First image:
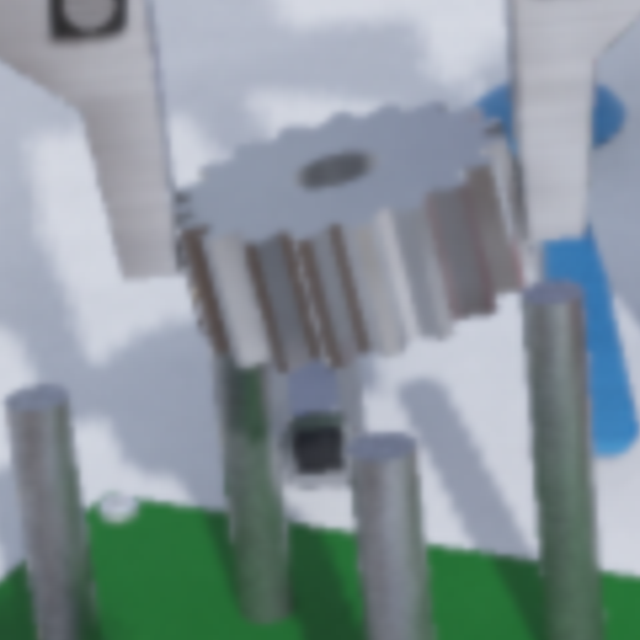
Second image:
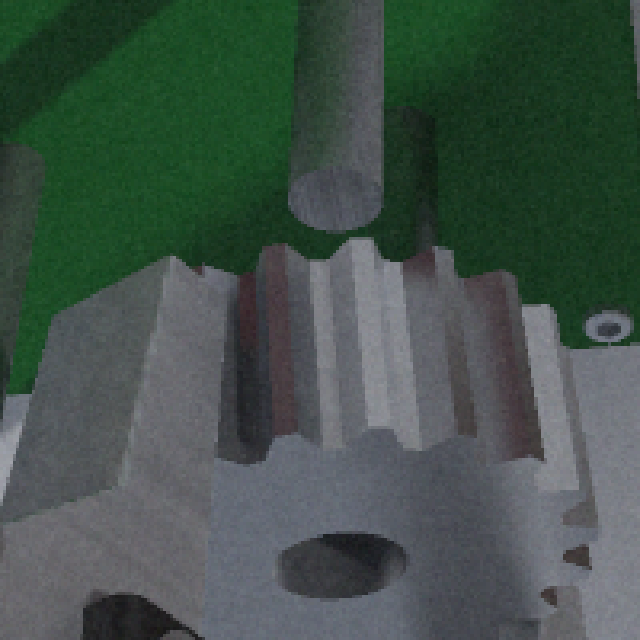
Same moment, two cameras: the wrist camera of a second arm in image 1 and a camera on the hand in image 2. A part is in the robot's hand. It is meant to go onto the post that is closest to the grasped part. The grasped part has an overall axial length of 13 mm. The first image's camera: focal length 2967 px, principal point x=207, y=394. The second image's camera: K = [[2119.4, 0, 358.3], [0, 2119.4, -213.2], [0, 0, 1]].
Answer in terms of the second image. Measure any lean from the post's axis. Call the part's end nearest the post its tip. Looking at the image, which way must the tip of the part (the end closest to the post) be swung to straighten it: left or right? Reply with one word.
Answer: right
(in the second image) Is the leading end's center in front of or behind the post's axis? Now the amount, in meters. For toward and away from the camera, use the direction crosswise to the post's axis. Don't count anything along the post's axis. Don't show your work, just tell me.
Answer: behind, 0.0003 m
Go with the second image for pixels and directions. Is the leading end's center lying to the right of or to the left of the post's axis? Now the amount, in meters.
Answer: left, 0.0003 m
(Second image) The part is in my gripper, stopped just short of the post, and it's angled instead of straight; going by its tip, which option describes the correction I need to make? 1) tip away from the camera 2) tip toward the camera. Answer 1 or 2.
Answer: 1
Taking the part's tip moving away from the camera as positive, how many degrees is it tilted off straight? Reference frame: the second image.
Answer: -6°
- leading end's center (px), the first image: x=367, y=294
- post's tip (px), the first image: x=381, y=446
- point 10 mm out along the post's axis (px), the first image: x=373, y=351
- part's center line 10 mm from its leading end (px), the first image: x=343, y=198
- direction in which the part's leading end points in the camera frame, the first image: [0.25, 0.89, 0.39]
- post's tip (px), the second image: x=335, y=199
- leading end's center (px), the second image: x=326, y=382
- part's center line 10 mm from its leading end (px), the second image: x=336, y=522
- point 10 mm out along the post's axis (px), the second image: x=332, y=309
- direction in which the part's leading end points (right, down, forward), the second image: [-0.08, -0.68, 0.73]
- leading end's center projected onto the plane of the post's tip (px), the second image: x=331, y=202
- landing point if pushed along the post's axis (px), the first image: x=381, y=444
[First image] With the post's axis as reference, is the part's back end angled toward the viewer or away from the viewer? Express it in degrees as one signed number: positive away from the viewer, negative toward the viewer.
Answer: 0
